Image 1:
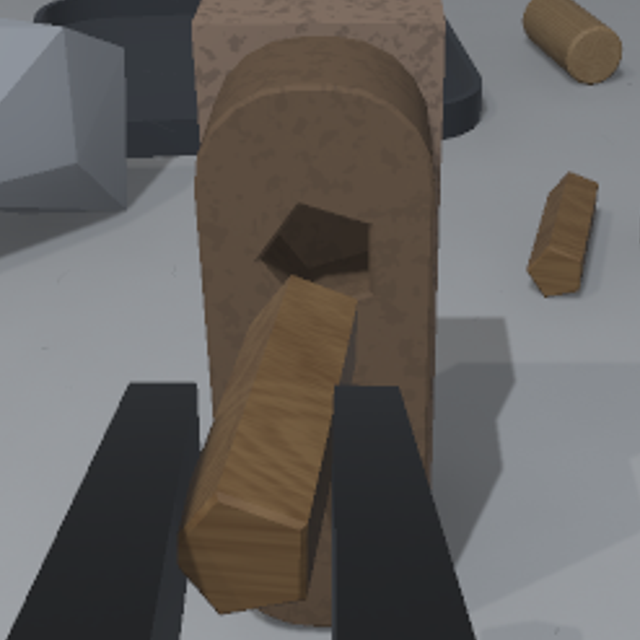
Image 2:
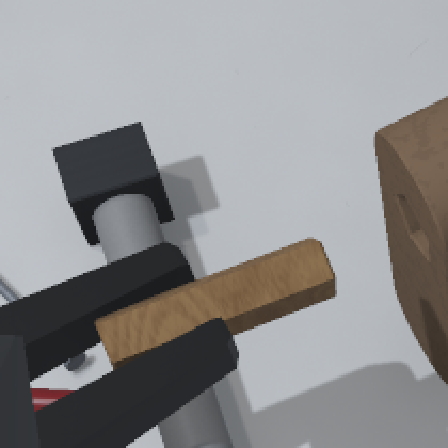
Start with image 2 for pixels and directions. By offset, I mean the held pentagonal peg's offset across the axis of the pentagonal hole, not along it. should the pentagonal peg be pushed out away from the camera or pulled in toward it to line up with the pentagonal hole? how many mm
pushed out away from the camera, 0.7 mm
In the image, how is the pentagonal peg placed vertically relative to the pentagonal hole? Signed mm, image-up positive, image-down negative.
+0.8 mm
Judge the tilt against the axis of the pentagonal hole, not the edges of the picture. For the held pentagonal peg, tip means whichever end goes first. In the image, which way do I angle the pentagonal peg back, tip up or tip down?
Tip up
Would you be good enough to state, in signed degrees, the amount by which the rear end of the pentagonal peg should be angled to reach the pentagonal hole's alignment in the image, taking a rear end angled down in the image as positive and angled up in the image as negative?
+5°
